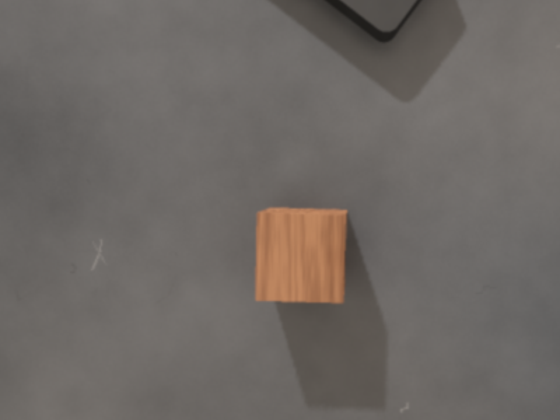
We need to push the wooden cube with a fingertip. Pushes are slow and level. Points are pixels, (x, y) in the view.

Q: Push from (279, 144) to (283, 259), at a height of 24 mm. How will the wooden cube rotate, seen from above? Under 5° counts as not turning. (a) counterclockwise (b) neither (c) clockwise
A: a

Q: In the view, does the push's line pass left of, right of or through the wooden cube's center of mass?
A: Left of it

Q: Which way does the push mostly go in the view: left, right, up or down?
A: down
